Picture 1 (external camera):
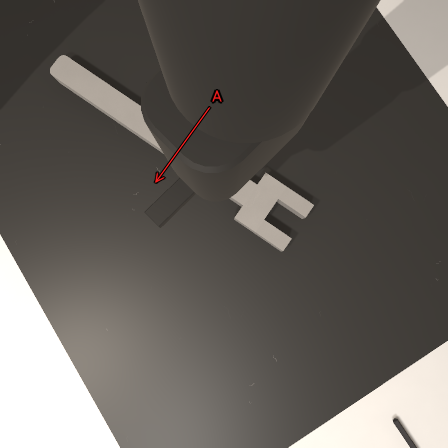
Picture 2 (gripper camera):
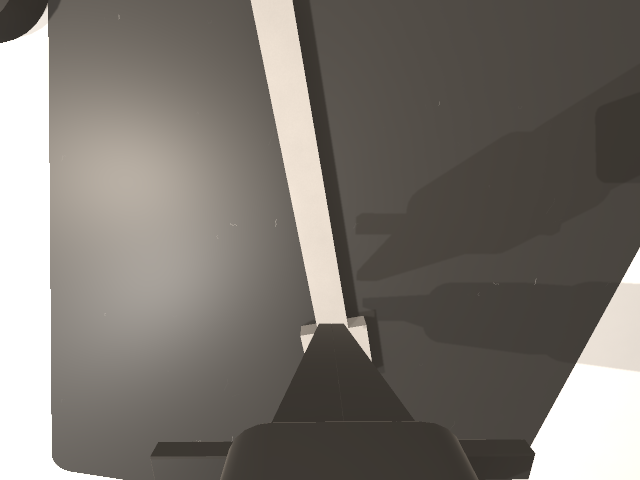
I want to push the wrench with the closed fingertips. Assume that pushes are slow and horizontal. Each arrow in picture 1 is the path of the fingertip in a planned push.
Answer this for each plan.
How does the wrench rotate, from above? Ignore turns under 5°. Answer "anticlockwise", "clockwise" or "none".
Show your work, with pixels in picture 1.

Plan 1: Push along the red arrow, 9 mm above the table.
Center of mass: [186, 153]
Path: [209, 107] to [155, 181]
Looking along the push, its line passes 6 mm right of the center of mass.
Pushing on the right turns it counterclockwise.
Answer: anticlockwise
